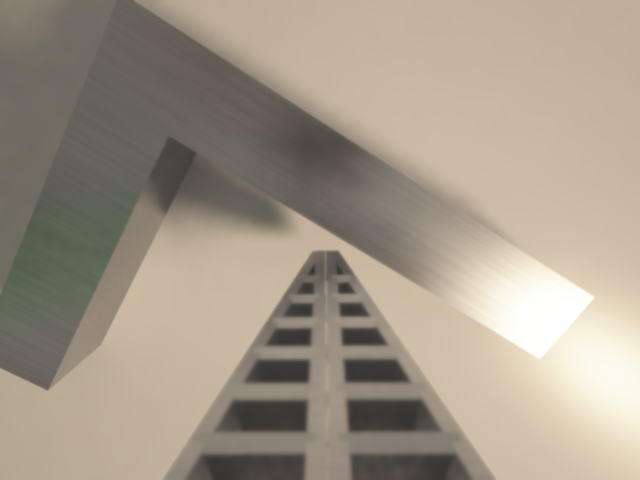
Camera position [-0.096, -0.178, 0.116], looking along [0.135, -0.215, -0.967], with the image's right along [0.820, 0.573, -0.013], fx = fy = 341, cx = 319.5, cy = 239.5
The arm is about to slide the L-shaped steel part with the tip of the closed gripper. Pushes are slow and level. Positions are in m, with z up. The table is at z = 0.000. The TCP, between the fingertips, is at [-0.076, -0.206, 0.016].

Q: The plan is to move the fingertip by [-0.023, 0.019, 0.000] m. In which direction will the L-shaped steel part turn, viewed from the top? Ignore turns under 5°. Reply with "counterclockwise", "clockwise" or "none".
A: counterclockwise

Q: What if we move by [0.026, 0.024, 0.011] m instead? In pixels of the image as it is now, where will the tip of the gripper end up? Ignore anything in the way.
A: [456, 261]
